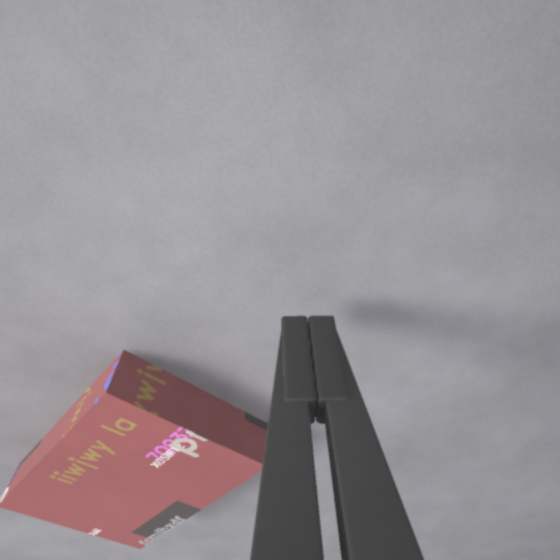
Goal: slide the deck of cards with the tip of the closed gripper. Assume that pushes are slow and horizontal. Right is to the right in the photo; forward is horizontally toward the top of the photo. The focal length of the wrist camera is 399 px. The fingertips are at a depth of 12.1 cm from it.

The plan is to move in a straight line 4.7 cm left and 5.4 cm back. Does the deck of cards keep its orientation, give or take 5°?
Yes.

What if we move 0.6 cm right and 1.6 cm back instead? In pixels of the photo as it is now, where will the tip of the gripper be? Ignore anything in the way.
[323, 363]

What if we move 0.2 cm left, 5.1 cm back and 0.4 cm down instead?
[296, 419]

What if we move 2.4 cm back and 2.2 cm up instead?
[309, 436]

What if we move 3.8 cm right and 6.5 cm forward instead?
[500, 93]

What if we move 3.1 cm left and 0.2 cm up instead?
[203, 333]

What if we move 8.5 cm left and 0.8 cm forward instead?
[14, 311]
